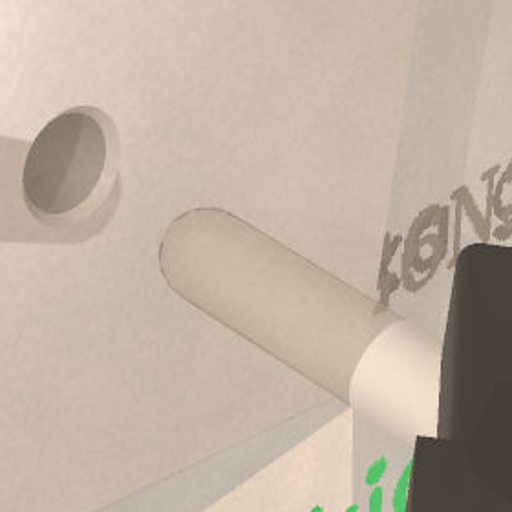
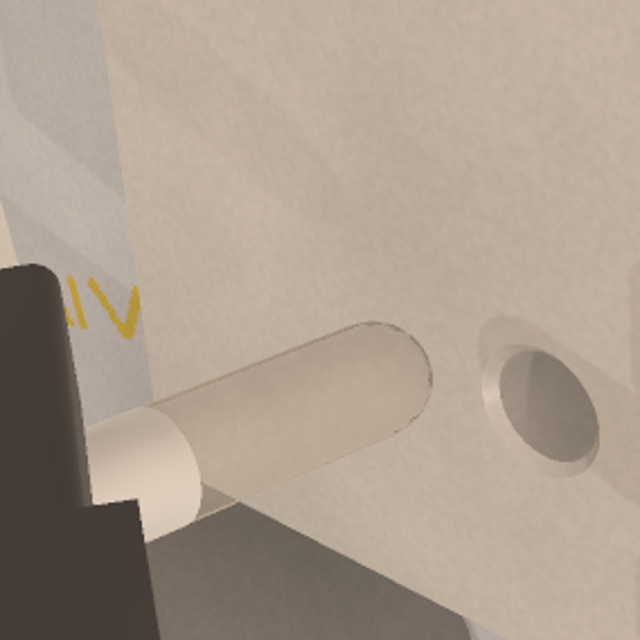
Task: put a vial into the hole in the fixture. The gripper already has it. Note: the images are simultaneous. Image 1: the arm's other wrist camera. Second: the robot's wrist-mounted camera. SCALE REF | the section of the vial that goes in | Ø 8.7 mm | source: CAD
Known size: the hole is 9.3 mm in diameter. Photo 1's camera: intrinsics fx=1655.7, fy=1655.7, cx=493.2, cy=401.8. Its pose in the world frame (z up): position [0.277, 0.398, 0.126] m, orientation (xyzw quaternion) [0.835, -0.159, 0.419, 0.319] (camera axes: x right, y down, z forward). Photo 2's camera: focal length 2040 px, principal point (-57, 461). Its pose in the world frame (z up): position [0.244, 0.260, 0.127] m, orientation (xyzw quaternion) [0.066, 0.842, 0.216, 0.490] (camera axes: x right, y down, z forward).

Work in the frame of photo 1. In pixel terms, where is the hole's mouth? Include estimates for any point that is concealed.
(73, 167)

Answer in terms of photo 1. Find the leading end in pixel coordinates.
(173, 234)

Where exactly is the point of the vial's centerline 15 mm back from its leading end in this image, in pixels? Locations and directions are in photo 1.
(299, 313)

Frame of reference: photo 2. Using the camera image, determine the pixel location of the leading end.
(413, 363)

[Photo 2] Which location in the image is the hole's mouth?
(539, 411)

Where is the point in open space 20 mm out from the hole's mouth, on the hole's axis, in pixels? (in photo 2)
(350, 529)

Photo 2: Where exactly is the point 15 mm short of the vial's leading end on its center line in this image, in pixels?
(262, 425)

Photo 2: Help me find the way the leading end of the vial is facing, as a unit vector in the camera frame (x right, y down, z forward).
[0.83, -0.32, 0.46]

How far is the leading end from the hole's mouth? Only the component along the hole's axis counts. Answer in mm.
7 mm

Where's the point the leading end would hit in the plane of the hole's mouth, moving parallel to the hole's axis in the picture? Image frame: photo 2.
(475, 327)

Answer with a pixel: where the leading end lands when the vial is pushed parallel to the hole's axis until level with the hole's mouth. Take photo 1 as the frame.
(120, 208)

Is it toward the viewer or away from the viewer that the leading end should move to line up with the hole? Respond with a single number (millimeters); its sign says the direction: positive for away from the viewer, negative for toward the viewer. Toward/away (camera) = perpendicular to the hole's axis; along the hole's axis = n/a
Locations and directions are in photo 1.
-8

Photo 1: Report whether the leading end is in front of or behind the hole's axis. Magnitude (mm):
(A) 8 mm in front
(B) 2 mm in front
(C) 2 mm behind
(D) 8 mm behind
D

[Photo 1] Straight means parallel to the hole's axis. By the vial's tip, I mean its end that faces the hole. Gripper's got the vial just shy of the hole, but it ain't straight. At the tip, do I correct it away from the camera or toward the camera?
Away

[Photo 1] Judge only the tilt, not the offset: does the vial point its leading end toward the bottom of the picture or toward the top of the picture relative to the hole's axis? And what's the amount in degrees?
5 deg up

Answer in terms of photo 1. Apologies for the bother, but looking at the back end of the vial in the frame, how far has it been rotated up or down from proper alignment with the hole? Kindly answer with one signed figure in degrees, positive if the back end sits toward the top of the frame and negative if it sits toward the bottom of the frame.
-5°

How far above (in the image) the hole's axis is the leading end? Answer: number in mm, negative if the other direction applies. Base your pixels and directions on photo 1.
-1
